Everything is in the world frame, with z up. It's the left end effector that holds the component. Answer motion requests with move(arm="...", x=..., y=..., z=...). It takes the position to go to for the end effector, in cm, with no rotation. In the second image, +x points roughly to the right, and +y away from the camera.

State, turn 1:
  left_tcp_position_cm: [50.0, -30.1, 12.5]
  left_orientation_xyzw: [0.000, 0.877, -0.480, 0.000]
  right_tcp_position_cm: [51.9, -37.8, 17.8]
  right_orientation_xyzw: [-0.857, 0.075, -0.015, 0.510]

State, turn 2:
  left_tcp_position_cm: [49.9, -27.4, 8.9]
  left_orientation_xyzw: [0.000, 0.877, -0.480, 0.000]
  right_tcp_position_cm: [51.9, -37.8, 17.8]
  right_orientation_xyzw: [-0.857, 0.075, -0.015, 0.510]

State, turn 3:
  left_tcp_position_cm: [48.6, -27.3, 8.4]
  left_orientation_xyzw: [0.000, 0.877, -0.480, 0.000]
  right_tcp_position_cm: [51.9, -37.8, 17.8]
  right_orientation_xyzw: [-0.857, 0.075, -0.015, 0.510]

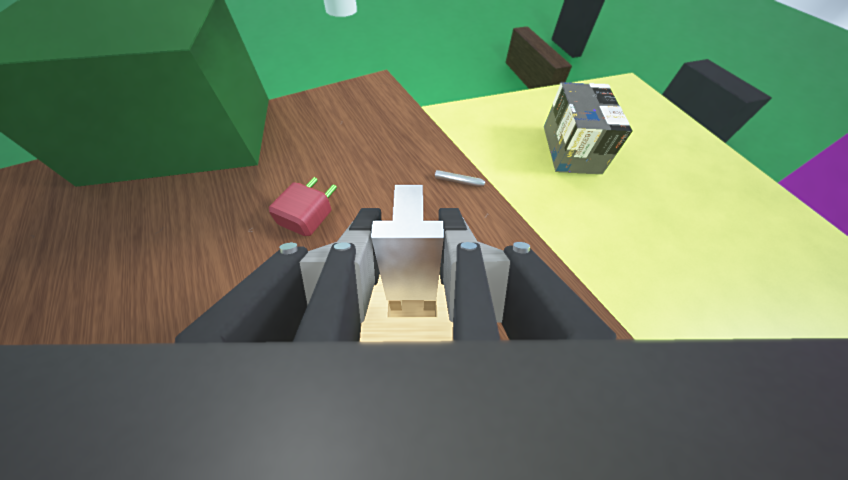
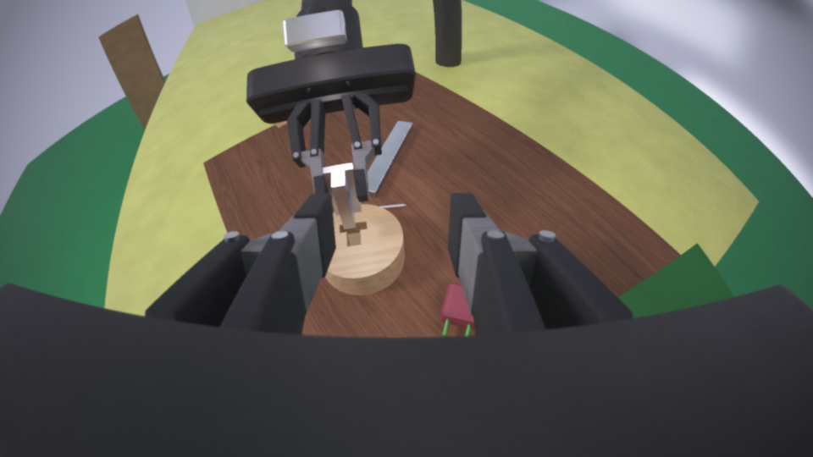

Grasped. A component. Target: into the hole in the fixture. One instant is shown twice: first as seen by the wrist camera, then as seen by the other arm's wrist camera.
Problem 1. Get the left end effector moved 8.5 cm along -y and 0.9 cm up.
move(arm="left", x=48.6, y=-35.8, z=9.3)
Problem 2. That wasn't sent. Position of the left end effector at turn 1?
[50.0, -30.1, 12.5]
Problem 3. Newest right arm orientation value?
[-0.857, 0.075, -0.015, 0.510]
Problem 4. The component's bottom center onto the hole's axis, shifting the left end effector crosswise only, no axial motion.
move(arm="left", x=48.6, y=-27.4, z=8.4)
